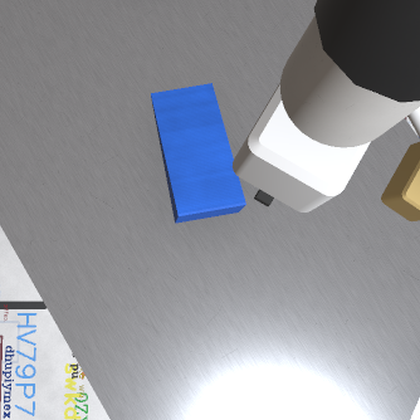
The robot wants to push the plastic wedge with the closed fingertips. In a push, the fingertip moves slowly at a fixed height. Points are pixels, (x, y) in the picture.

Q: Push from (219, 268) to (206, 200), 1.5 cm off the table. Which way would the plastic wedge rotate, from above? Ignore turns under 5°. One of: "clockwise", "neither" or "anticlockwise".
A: neither
